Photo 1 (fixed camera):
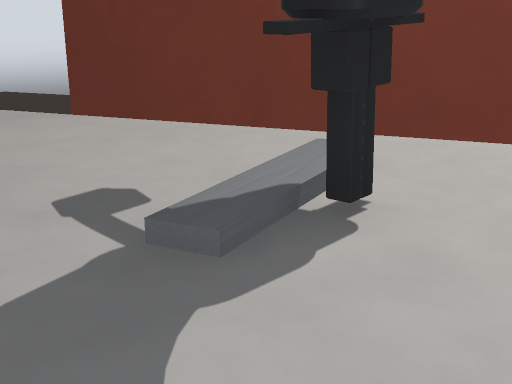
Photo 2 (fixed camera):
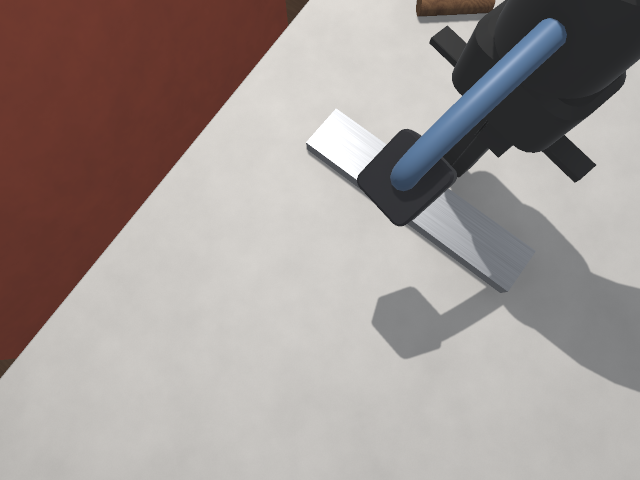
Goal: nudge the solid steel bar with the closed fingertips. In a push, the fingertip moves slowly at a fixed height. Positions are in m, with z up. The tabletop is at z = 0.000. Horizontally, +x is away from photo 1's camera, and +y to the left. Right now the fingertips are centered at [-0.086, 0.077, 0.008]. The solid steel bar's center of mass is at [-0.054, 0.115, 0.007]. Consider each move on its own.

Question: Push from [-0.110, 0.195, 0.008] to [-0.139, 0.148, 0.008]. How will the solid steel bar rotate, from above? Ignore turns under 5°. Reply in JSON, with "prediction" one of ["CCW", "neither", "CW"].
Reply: {"prediction": "CCW"}

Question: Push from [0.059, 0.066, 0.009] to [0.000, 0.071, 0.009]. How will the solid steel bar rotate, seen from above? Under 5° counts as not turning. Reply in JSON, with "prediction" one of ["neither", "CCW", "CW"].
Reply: {"prediction": "CW"}

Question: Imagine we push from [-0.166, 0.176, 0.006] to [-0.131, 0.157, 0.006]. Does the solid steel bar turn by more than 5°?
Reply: No.

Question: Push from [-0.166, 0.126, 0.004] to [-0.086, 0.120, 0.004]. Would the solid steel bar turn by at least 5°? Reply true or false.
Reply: true

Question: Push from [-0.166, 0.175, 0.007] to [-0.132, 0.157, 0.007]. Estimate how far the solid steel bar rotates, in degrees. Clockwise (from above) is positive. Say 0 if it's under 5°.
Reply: 0

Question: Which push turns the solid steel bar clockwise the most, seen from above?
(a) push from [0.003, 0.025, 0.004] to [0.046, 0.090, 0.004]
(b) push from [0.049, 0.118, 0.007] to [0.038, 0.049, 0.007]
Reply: (b)

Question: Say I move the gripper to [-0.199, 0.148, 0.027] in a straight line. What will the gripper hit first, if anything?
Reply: Nothing

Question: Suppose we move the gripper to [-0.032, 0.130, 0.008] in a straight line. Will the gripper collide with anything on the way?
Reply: Yes

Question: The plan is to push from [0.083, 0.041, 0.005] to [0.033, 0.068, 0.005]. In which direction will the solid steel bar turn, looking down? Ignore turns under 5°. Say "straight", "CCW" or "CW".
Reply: straight
